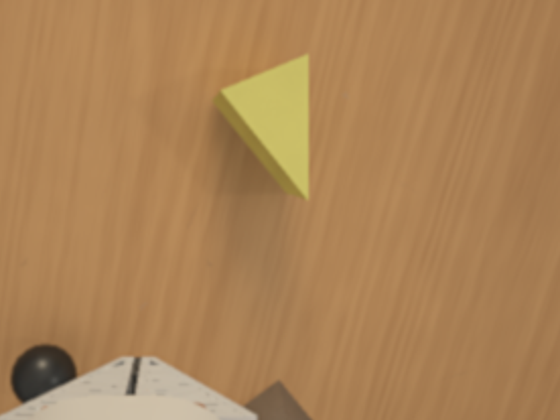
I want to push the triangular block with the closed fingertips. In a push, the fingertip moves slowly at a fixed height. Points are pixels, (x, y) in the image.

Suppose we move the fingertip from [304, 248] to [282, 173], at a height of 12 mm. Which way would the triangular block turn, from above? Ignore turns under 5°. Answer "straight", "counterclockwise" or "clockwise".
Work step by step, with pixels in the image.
In the image, it goes mostly up.
The center of mass is at [269, 119].
The push's line passes through the center of mass.
Pushing up, through the center of mass, slides it with almost no turn.
Answer: straight
